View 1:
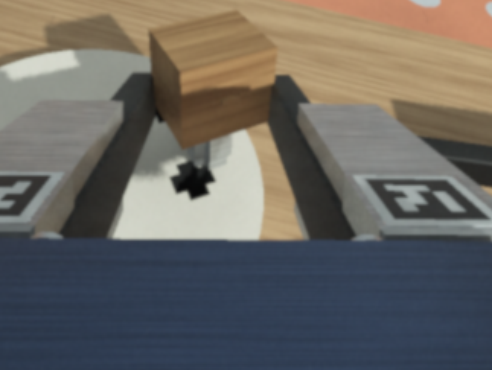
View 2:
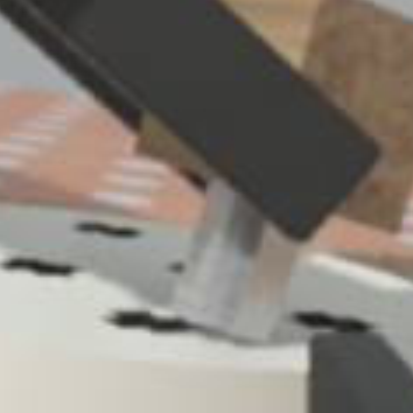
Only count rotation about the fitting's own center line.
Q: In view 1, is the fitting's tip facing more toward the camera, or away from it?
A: Away
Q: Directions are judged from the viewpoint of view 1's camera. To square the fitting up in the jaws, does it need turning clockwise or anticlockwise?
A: Clockwise
